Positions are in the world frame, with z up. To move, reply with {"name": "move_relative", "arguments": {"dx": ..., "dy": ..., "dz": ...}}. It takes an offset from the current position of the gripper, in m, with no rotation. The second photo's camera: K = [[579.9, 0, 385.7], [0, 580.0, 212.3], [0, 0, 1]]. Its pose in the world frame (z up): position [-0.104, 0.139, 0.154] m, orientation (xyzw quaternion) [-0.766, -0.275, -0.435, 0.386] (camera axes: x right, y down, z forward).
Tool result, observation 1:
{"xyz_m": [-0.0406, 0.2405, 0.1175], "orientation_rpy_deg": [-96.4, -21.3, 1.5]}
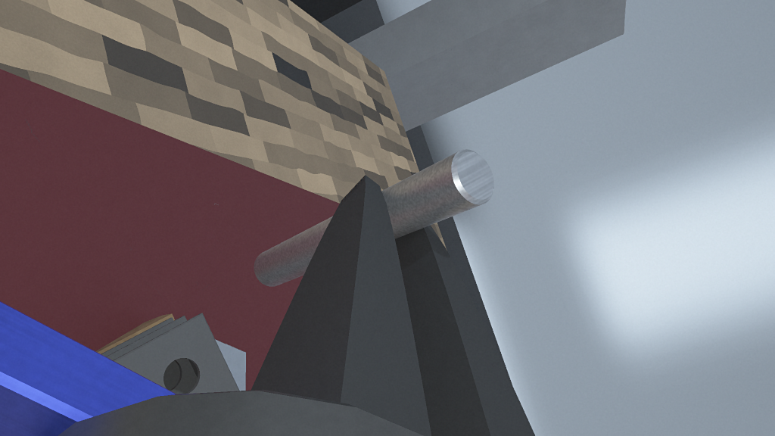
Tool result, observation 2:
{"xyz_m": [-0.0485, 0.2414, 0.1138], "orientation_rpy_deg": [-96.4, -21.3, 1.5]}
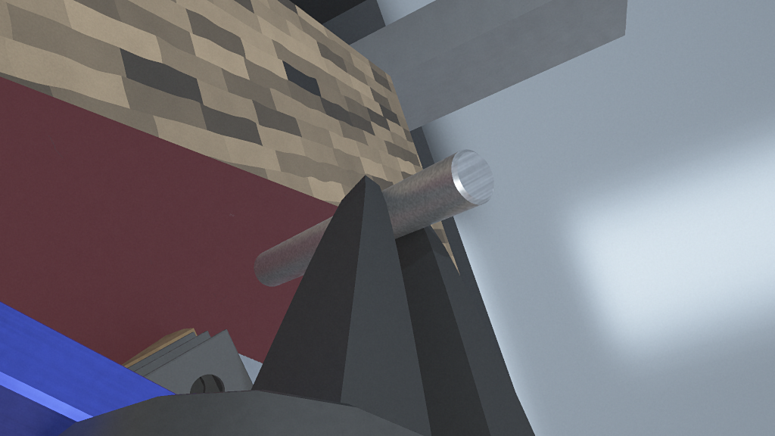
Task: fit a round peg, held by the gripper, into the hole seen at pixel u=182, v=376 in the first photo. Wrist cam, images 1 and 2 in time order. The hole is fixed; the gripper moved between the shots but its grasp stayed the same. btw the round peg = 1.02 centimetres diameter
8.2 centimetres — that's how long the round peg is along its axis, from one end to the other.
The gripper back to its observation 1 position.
{"name": "move_relative", "arguments": {"dx": 0.0079, "dy": -0.0009, "dz": 0.0037}}
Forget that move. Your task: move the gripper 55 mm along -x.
{"name": "move_relative", "arguments": {"dx": -0.0550, "dy": 0.0000, "dz": 0.0000}}
